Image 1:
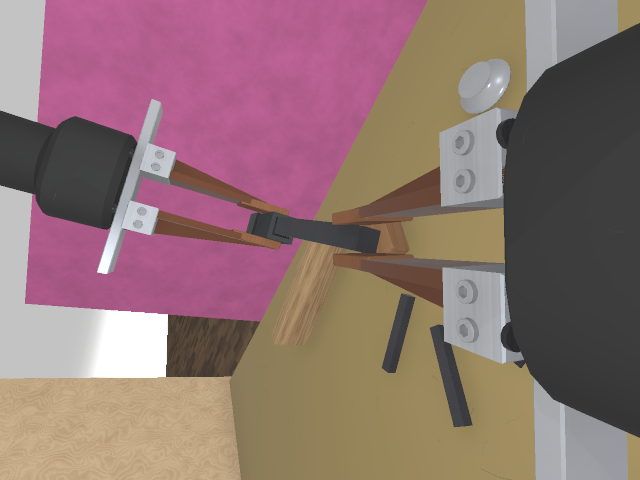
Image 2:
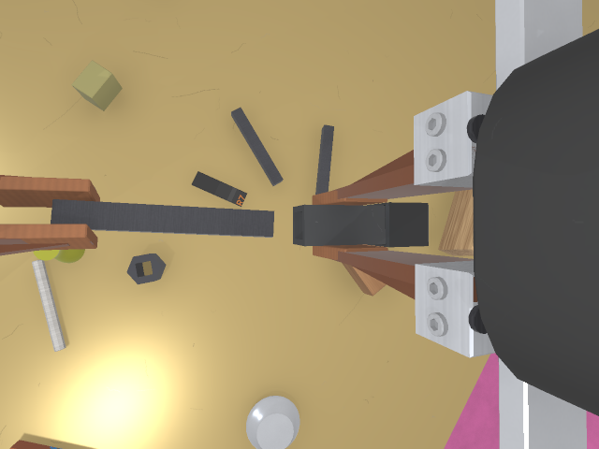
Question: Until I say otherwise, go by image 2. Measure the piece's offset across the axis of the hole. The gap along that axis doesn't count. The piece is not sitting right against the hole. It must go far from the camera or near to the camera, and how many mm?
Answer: Far from the camera, by 3.4 mm.
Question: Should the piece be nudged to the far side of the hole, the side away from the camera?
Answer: Yes
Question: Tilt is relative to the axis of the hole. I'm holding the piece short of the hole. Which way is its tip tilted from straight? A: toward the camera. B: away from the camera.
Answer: A
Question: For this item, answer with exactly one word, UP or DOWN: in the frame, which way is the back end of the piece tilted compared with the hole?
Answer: UP
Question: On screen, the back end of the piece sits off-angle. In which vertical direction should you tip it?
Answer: Down
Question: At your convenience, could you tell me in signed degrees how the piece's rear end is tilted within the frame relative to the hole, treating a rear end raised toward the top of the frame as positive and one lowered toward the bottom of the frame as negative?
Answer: +3°
